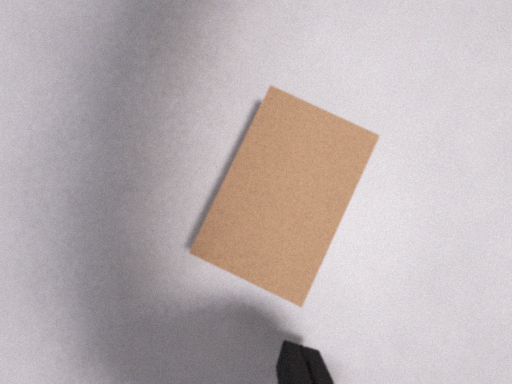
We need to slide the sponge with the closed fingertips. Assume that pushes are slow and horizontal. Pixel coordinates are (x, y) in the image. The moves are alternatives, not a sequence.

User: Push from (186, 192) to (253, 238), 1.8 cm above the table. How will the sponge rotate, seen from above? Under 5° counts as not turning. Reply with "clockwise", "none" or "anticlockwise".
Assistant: anticlockwise

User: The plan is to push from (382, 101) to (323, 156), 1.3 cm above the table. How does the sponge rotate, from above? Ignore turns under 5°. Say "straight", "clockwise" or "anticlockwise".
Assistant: straight

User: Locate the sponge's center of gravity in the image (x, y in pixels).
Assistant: (283, 195)
